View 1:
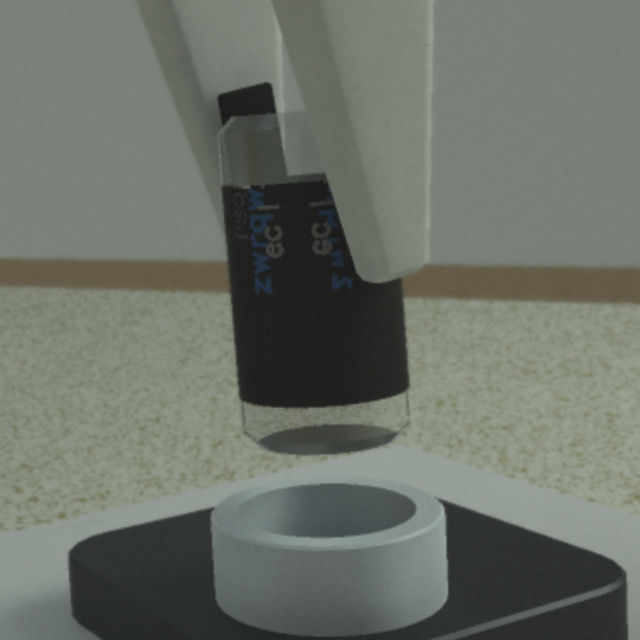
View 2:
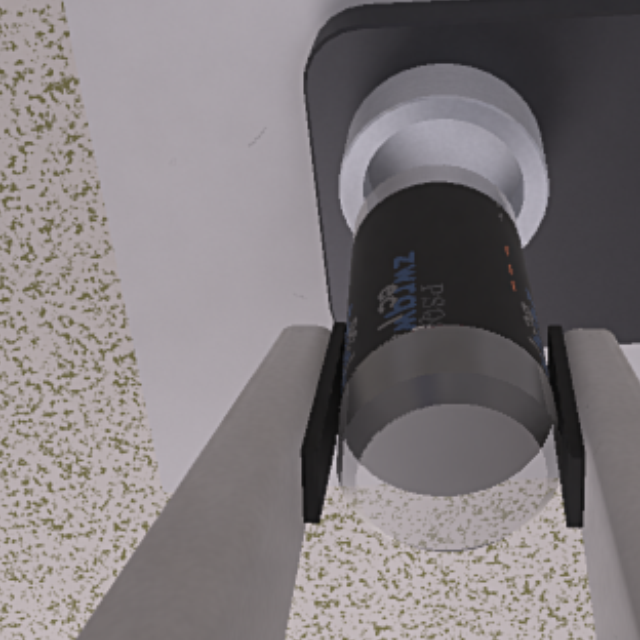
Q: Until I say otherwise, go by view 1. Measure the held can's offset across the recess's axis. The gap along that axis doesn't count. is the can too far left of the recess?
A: no
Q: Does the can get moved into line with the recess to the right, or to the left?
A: left
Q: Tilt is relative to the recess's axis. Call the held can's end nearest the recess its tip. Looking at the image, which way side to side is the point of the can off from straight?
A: Right
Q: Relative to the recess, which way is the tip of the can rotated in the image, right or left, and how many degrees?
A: Right, 2 degrees
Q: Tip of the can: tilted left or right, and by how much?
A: Right by 2°
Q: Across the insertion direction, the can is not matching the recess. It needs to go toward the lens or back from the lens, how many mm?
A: Back from the lens, 1.0 mm.
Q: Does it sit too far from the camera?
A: No.
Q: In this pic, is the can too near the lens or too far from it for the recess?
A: Too near
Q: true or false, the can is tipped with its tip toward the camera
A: true
